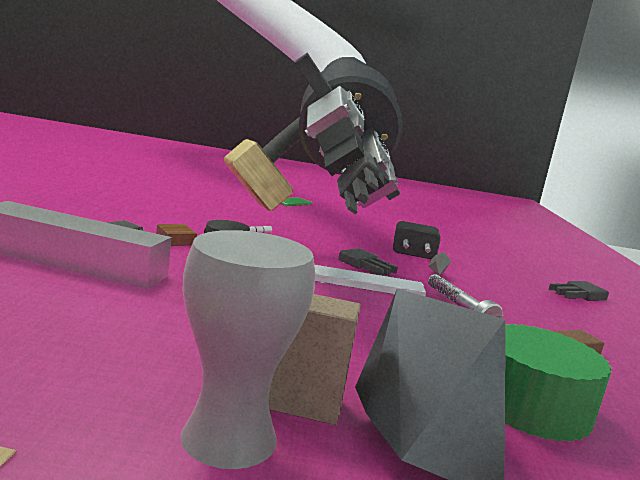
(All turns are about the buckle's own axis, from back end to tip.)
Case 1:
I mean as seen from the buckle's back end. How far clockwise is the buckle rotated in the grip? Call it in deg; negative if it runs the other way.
18

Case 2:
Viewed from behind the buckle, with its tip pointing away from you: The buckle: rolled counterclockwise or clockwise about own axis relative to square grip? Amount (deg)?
Clockwise, 18°

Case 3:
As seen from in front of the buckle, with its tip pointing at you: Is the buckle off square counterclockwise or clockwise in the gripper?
Counterclockwise

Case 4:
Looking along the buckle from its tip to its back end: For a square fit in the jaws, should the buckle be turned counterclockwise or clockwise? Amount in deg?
Clockwise, 18°
